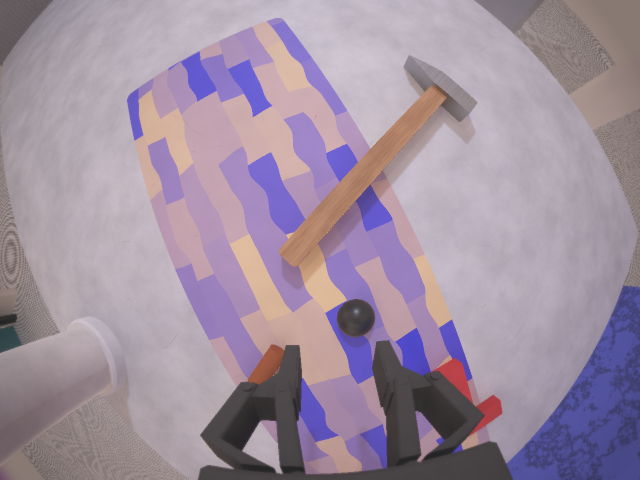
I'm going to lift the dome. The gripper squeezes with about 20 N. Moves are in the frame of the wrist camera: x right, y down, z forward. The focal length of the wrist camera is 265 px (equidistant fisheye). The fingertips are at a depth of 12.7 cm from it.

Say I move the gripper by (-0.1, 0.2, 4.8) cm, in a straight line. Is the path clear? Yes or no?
Yes
